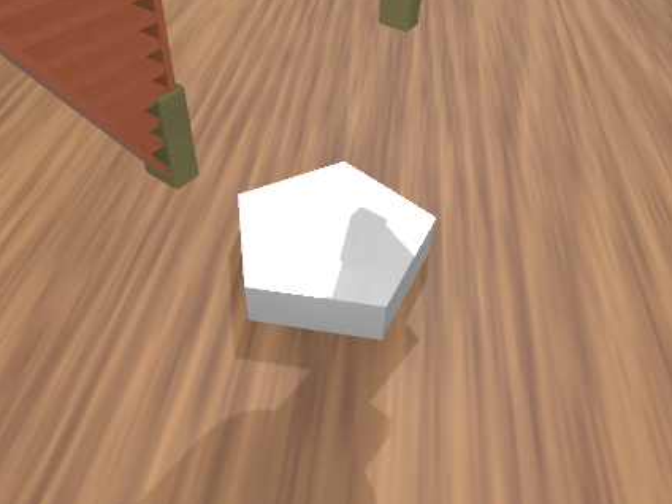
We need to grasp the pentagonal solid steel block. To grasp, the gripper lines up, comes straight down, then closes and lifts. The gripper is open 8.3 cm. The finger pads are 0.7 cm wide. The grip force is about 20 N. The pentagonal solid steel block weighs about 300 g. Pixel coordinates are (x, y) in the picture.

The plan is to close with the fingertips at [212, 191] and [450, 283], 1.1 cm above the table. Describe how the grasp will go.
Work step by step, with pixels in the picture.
Way in: clear.
The fingers overlap it by 0.4 cm from their tips.
Width at the pads: 5.9 cm
Once gripped, the pads press on it head-on.
Weight: about 300 g
Center of mass: [328, 245], 0.3 cm horizontally from the middle of where it's gripped
The pads can hold that.
Answer: It's held firmly, and lifts cleanly.
